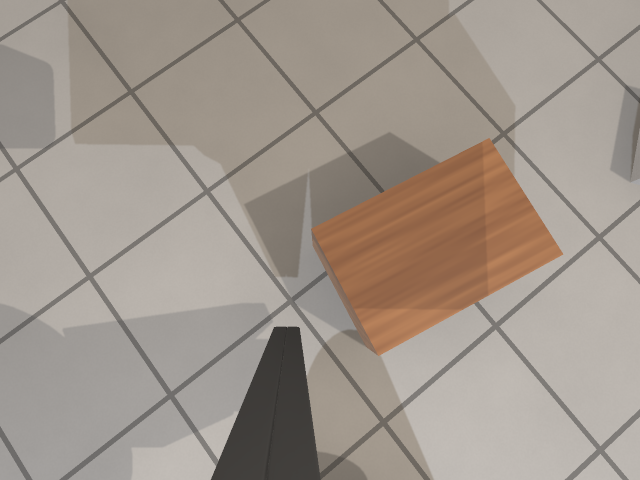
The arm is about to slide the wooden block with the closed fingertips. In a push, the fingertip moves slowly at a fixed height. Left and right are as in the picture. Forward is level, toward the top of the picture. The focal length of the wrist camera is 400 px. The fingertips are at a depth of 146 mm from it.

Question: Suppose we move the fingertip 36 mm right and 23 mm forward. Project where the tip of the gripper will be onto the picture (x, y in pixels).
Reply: (385, 270)

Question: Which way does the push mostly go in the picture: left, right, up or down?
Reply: right

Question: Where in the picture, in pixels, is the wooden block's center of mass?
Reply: (423, 249)

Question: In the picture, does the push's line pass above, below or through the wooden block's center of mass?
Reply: Through it

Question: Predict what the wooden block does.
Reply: It slides along with almost no turn.

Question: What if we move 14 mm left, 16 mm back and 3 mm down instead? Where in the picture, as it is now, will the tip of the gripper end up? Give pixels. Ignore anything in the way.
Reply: (250, 376)

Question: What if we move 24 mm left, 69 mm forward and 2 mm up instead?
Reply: (228, 150)
